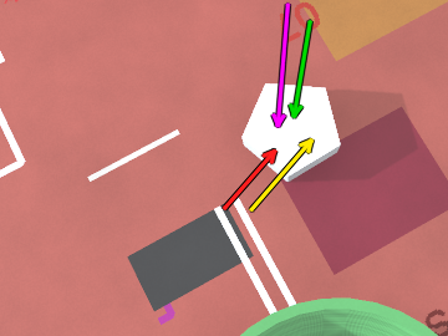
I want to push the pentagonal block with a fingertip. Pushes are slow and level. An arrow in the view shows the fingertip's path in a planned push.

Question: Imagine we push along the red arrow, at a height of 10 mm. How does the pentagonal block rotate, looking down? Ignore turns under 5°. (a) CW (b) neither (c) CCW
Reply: b
